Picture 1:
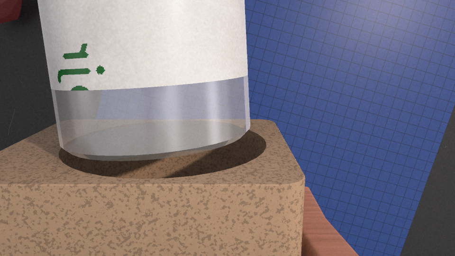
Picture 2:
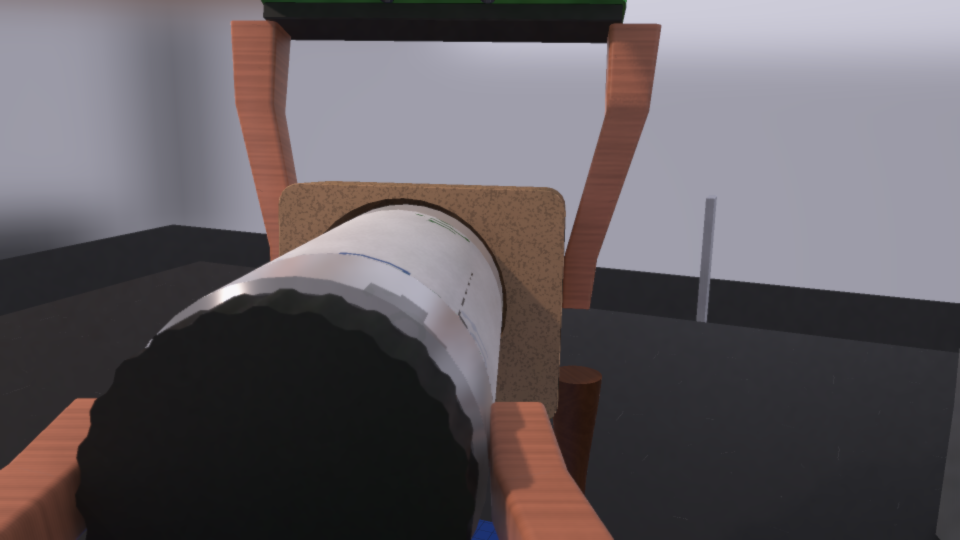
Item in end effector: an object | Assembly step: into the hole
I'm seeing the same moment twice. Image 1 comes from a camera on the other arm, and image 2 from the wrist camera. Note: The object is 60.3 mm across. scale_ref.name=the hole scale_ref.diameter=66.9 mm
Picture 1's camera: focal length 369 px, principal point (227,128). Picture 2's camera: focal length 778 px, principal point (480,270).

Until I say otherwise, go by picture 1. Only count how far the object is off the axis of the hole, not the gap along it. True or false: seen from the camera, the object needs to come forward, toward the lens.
False

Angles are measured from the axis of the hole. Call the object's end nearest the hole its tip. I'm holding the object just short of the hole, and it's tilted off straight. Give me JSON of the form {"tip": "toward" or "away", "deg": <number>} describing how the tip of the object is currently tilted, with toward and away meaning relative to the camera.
{"tip": "toward", "deg": 2.8}

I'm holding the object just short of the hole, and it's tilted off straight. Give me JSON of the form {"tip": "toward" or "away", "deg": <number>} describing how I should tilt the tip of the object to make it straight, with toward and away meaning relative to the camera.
{"tip": "away", "deg": 2.8}

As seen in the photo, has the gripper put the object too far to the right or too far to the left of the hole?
It has put it too far to the left.

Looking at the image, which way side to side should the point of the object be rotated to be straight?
Left
